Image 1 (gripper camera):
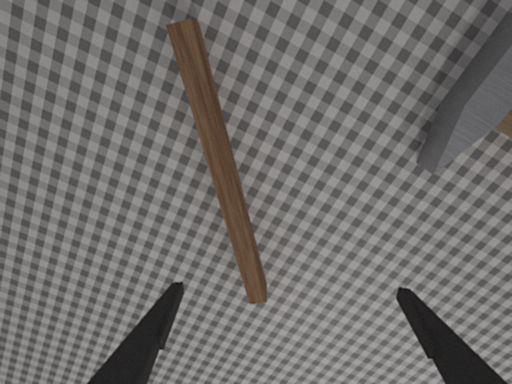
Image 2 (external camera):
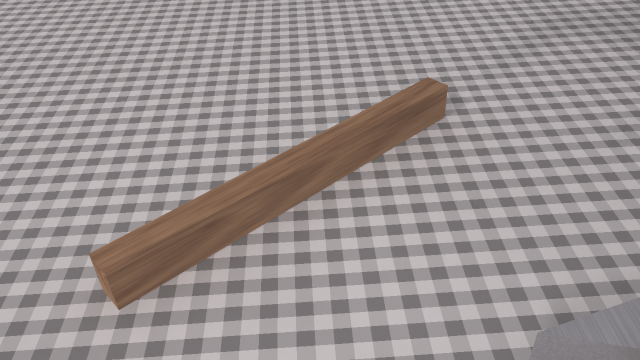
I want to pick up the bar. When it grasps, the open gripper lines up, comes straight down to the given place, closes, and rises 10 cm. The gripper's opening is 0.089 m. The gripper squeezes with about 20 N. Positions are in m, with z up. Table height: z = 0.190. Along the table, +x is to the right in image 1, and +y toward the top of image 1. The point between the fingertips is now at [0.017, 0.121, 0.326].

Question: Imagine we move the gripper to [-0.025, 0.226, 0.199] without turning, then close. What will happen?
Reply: It's held firmly, and lifts cleanly.

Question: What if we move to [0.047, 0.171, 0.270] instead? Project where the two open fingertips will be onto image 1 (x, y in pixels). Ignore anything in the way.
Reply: [260, 139] and [433, 140]

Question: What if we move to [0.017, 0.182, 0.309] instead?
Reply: [179, 133] and [411, 135]

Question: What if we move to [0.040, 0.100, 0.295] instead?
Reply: [244, 278] and [411, 282]
